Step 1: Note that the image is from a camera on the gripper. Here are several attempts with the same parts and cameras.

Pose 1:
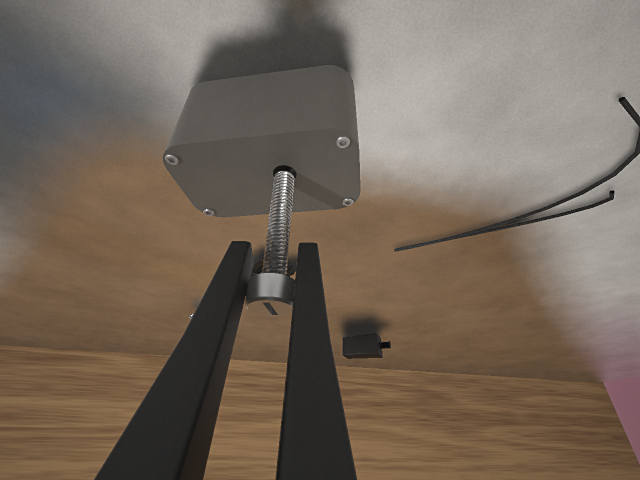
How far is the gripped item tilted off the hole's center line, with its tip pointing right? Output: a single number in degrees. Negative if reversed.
0
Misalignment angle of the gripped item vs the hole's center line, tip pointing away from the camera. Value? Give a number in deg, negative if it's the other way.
0
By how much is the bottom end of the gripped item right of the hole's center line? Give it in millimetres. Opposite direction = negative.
0.0

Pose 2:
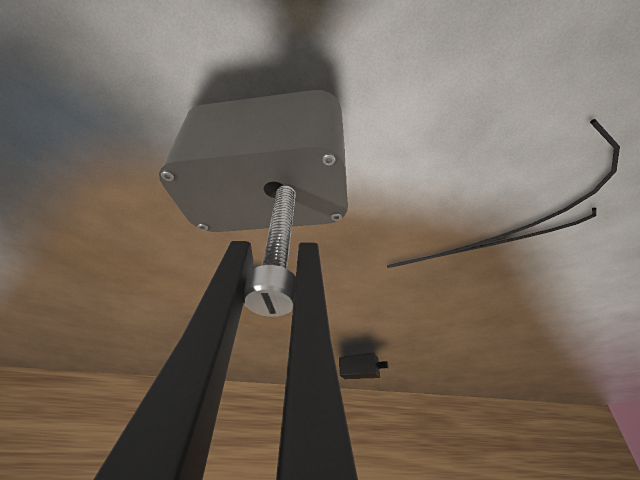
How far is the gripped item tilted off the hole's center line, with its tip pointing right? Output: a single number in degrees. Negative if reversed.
2
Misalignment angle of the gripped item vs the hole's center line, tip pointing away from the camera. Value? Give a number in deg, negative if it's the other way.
8
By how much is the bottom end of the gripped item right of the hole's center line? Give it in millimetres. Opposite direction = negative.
4.6

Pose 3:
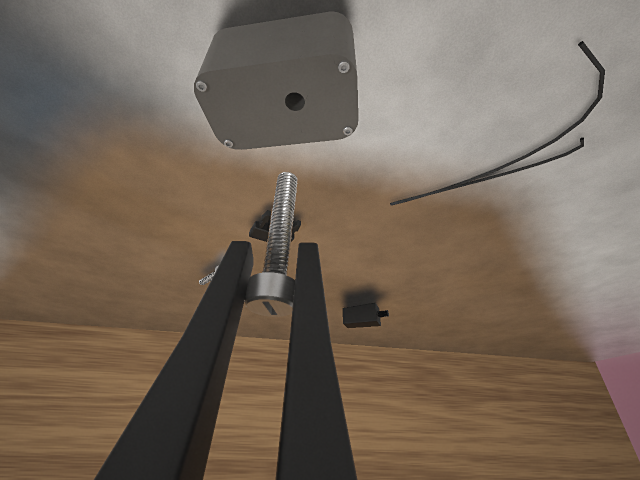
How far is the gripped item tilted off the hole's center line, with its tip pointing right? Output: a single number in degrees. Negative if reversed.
2
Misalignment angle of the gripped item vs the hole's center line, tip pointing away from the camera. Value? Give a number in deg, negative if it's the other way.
1

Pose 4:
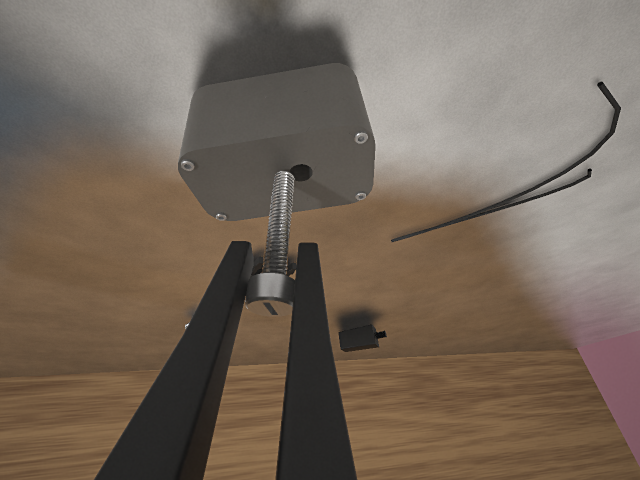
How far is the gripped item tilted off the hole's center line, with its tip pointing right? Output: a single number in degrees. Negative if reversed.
6
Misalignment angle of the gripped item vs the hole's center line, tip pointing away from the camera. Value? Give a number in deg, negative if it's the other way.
0
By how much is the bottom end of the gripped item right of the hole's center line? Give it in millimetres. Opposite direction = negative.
-6.5

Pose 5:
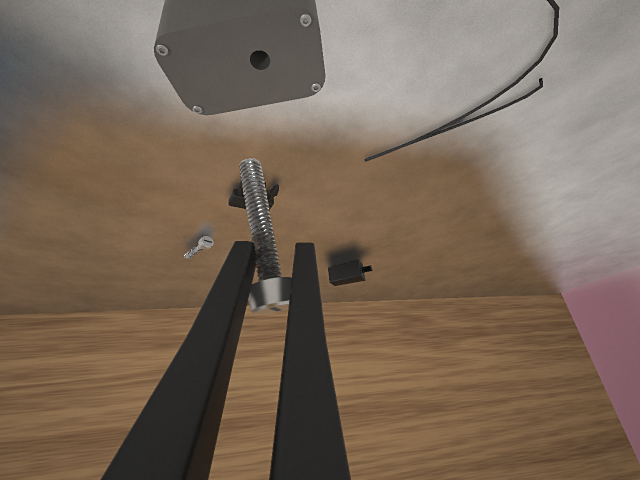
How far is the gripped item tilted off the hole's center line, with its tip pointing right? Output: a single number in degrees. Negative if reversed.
-9
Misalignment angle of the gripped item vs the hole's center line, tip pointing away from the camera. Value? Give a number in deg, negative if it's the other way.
-6
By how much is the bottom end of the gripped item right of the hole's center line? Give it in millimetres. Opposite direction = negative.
-4.3
